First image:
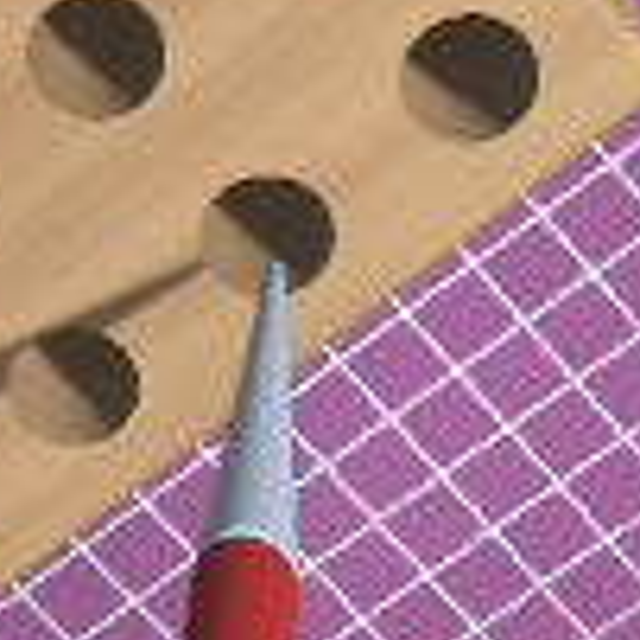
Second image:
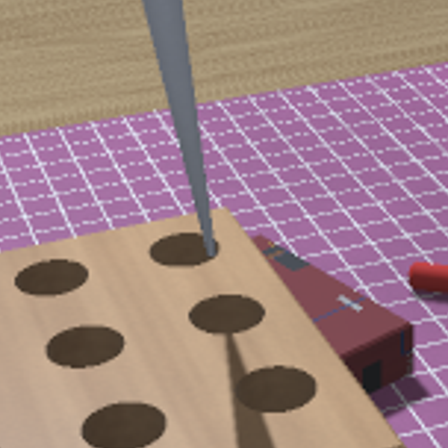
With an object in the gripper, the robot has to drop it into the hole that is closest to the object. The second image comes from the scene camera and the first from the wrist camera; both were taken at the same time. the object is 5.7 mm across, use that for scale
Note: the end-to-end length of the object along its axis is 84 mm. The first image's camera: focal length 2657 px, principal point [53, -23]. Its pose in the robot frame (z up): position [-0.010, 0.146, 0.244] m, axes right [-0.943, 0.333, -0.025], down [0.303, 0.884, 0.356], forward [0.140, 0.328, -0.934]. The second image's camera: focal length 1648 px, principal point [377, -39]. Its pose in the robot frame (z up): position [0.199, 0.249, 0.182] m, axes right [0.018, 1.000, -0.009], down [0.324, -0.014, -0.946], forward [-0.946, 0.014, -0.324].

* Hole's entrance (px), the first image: [266, 237]
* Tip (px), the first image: [274, 268]
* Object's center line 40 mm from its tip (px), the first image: [249, 532]
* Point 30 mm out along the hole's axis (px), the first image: [290, 451]
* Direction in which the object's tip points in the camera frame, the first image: [0.12, -0.26, 0.96]
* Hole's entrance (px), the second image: [226, 314]
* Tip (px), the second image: [211, 254]
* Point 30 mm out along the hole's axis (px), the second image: [217, 105]
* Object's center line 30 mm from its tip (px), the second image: [171, 47]
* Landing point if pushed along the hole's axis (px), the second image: [214, 311]
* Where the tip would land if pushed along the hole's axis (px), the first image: [268, 214]
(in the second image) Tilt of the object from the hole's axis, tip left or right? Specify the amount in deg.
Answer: Right, 7 degrees
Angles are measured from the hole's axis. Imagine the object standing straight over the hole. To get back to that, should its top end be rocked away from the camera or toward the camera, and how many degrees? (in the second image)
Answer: Away from the camera, 2 degrees.
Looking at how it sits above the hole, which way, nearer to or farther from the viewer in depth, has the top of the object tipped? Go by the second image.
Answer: Toward the viewer
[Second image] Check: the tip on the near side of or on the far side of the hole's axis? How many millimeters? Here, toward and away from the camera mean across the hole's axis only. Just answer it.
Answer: Far side, 0.9 mm
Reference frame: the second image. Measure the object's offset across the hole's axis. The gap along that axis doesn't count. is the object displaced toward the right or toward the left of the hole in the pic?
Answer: toward the left
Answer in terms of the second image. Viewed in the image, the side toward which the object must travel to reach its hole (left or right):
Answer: Right
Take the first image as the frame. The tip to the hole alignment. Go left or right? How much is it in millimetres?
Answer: Left, 0.3 mm
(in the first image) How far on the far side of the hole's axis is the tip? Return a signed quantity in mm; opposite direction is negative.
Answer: -1.8
